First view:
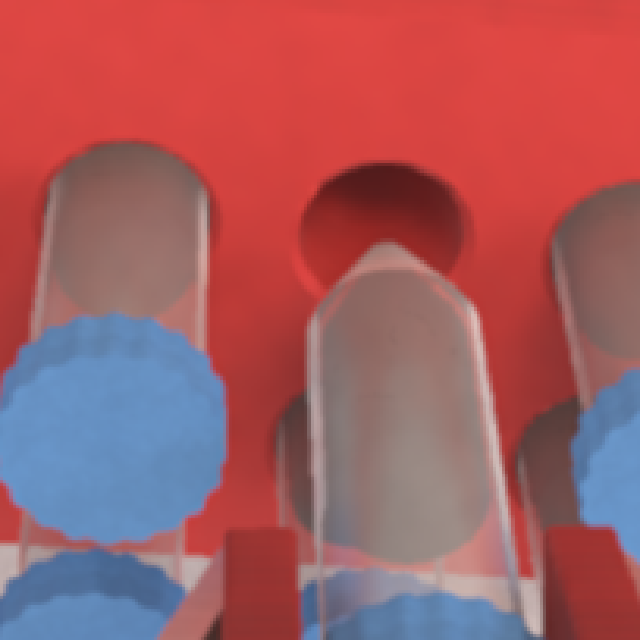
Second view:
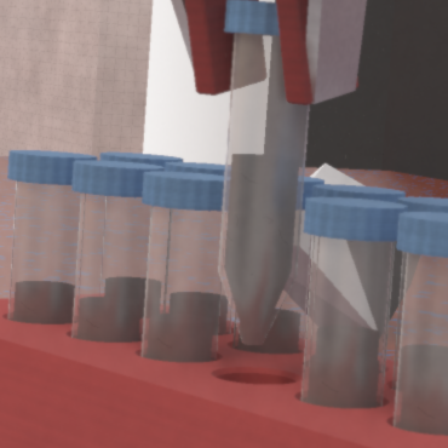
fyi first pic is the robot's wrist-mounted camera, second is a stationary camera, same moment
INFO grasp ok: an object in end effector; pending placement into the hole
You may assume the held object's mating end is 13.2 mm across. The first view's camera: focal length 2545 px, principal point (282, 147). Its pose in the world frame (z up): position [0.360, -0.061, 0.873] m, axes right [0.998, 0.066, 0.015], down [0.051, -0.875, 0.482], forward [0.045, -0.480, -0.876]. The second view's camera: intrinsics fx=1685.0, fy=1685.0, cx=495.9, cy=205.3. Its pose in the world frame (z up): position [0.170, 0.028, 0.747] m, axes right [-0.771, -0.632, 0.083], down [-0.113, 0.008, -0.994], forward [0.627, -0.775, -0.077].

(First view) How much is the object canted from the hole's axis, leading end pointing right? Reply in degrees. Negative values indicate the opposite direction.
0
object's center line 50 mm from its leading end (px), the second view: (273, 48)
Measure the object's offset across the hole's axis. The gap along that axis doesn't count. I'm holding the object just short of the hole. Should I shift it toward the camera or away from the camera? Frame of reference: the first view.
I should shift it away from the camera.
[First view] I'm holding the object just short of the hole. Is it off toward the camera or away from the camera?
It's off toward the camera.
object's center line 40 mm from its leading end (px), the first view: (416, 573)
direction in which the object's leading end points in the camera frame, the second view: [-0.08, 0.99, 0.08]
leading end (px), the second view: (252, 343)
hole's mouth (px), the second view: (256, 375)
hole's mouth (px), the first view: (381, 240)
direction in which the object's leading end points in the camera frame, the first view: [-0.02, -0.48, 0.88]
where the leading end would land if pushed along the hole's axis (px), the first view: (382, 224)
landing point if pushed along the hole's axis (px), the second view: (250, 376)
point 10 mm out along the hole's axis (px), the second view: (260, 317)
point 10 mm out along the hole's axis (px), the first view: (388, 305)
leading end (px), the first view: (386, 260)
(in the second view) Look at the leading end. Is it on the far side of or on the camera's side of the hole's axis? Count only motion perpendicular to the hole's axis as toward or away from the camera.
camera's side
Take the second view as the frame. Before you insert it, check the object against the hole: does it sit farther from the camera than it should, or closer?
Closer
